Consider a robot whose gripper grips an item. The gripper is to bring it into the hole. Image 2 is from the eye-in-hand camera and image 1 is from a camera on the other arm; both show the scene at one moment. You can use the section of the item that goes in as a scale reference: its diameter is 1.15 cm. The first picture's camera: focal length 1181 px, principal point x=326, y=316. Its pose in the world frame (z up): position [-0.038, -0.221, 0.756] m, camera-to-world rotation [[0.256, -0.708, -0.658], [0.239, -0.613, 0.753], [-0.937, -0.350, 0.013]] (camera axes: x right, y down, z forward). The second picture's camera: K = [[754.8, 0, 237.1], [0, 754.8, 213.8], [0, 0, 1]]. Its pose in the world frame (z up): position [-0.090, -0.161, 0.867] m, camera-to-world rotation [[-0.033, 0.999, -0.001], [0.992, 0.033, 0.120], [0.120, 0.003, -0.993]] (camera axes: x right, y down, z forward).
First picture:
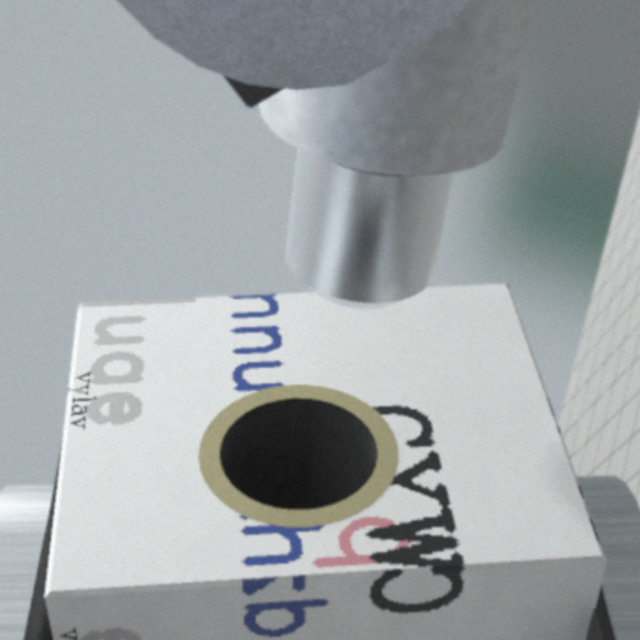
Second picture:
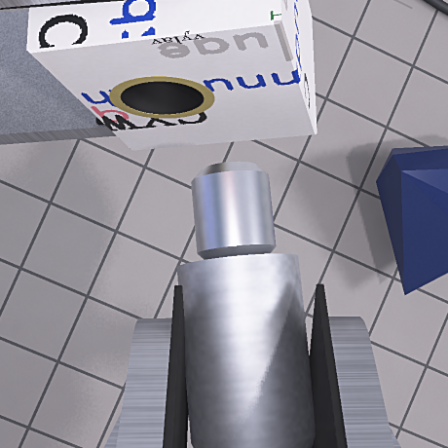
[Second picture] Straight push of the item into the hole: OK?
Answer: No. Tilt the item's tail end 5 degrees left and 5 degrees closer to the camera, pivoting on its tip. Shift the item 9.8 mm left and 2.8 mm closer to the camera. Then guide it straight in.
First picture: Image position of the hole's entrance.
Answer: x=298, y=451
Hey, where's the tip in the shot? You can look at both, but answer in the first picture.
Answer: x=356, y=279
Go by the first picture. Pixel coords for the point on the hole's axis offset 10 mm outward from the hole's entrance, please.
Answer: x=298, y=352
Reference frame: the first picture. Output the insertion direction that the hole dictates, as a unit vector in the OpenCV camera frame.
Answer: [-0.01, 0.78, 0.62]
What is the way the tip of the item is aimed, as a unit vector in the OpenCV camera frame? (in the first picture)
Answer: [-0.12, 0.82, 0.56]
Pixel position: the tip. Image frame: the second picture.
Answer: x=228, y=168
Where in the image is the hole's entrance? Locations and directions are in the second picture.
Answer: x=162, y=98
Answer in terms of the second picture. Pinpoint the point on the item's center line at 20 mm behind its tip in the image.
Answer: x=241, y=303
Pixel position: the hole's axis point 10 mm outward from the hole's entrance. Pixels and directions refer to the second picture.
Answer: x=161, y=163
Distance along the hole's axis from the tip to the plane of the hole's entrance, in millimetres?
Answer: 9.8 mm
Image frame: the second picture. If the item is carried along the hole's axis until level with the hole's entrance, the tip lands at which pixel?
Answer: x=228, y=106
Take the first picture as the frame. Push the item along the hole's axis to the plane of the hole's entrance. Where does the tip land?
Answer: x=353, y=373
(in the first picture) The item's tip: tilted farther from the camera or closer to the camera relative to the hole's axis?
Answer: Closer
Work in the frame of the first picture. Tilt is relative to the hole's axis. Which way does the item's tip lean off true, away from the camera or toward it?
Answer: Toward
